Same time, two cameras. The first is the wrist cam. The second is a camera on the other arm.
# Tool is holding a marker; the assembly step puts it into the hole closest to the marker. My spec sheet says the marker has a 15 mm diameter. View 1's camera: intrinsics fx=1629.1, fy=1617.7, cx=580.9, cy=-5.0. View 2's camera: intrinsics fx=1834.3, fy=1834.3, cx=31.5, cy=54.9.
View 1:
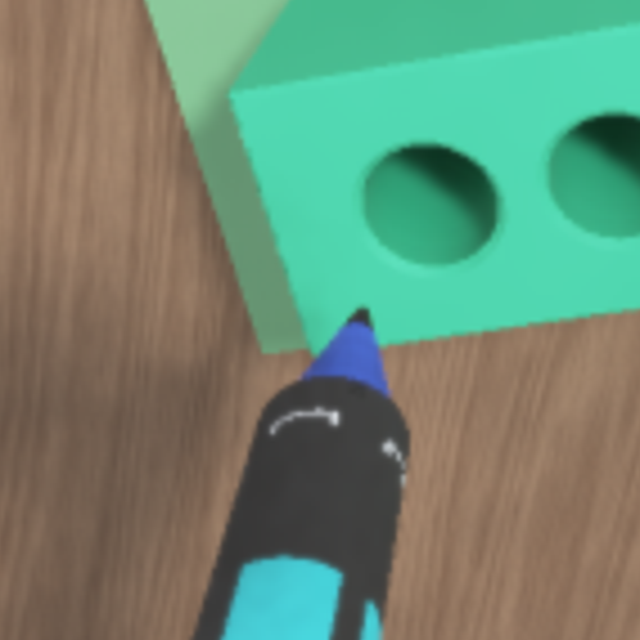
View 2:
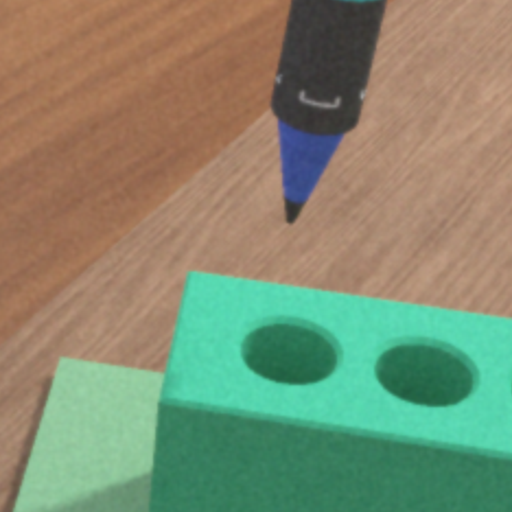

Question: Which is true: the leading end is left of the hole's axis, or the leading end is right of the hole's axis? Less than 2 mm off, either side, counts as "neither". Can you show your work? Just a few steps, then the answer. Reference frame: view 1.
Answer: Leading end at [362, 311], hole at [428, 210]
Gap along the axis ≈ 26.1 mm
Pushed straight in, it lands at [404, 199]
Its miss has a component of 27.0 px left
Scale that way ≈ 7.98 px/mm
Offset = 27.0 / 7.98 = 3.4 mm
=> left
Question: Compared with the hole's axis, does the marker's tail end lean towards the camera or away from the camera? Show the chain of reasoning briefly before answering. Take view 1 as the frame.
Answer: If it were straight, the marker would be seen about 34° from end-on
It's seen about 33° from end-on
Its tail end leans 34 - 33 = 1° towards the camera, so its leading end points away from the camera
=> towards
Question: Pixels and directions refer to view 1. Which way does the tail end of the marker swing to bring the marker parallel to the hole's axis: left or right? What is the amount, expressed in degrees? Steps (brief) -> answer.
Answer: Leading end at [362, 311]
30 mm back along its center line: [323, 485]
If it were straight, that would be at [298, 485]
The difference has a component of 22.7 px right
At about 10.74 px/mm, that's 22.7 / 10.74 = 2.1 mm
Its tail end leans asin(2.1 / 30) = 4° that way, so its leading end points left
=> left, 4°
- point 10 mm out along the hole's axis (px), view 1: [415, 250]
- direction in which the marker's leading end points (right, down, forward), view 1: [0.00, -0.36, 0.93]
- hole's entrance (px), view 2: [289, 349]
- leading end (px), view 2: [290, 221]
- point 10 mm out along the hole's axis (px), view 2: [294, 305]
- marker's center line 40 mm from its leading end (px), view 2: [333, 24]
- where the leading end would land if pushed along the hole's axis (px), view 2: [275, 339]
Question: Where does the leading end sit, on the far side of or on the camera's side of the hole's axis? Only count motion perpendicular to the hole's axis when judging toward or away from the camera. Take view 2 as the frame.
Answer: far side
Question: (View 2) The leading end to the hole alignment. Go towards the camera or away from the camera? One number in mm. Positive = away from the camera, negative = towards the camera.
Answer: -2.2
